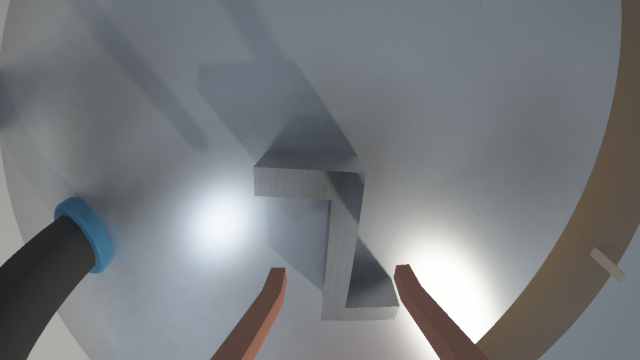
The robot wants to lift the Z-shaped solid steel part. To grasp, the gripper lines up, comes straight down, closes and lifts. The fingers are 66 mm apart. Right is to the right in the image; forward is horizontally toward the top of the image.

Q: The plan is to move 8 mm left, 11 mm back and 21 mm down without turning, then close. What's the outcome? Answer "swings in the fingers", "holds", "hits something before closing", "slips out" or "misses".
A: holds

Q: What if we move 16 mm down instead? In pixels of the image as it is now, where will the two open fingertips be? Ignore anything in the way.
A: [289, 258] and [389, 256]

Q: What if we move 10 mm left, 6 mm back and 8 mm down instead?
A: [273, 271] and [375, 270]
